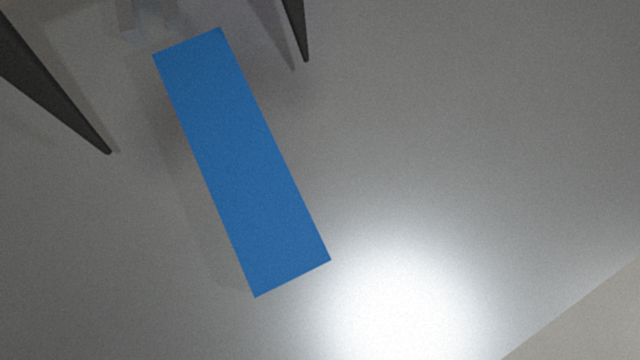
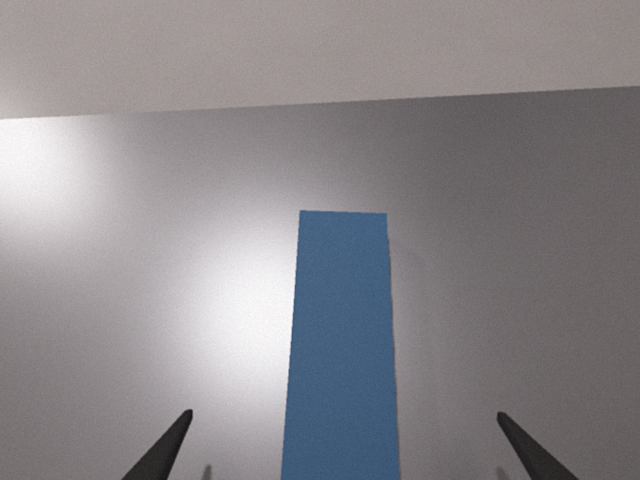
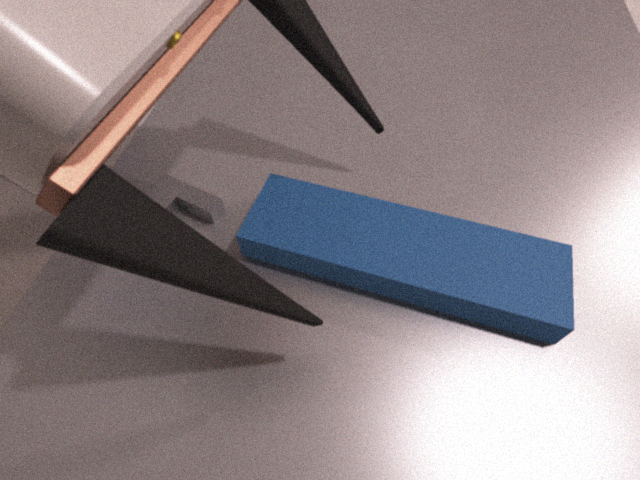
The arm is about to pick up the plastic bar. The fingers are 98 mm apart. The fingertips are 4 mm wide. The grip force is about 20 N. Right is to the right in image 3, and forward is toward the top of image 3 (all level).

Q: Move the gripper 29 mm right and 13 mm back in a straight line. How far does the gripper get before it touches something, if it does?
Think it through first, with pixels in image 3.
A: Path of the gripper's tip: [355, 211] to [431, 236]
Height above the table: 27 mm to 27 mm
Nothing is in the way.
Answer: All the way
